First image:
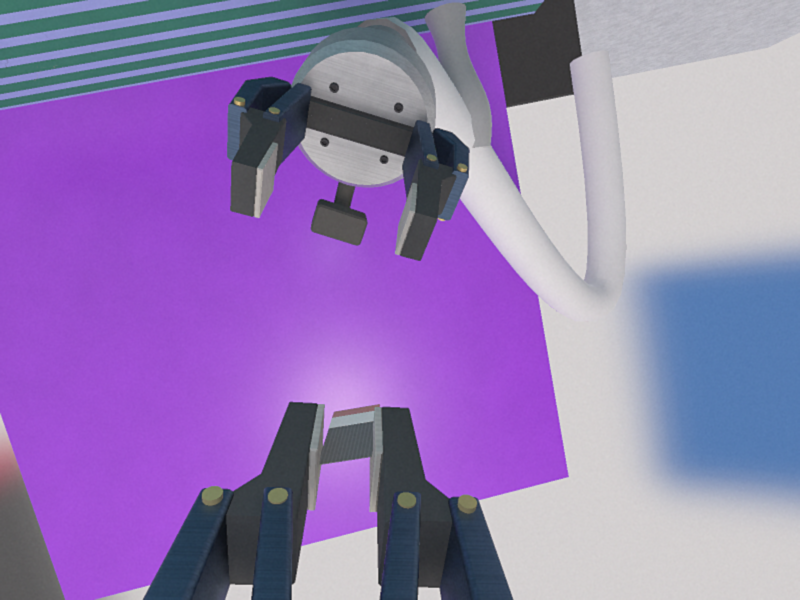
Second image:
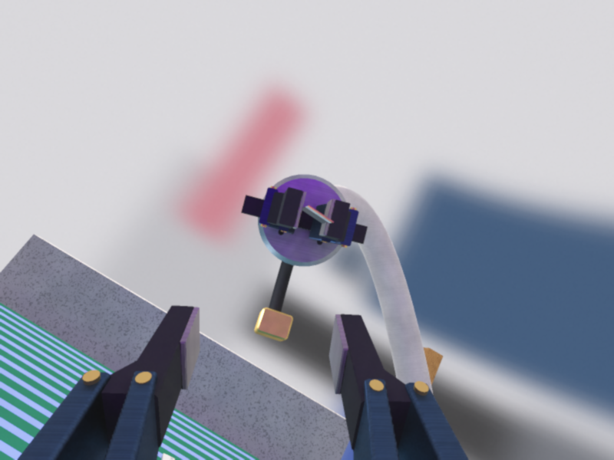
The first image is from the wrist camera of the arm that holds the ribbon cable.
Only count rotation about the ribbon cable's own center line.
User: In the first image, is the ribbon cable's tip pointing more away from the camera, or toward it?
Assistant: away
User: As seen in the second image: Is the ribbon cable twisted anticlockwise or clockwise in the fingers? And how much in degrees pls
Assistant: 18° clockwise
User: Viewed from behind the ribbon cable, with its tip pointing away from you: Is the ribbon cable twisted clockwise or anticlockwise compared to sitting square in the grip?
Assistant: anticlockwise
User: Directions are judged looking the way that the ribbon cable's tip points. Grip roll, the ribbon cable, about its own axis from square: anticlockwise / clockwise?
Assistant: anticlockwise
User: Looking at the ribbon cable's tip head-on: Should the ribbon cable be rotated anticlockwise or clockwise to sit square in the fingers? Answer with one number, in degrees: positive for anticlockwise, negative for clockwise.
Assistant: +18
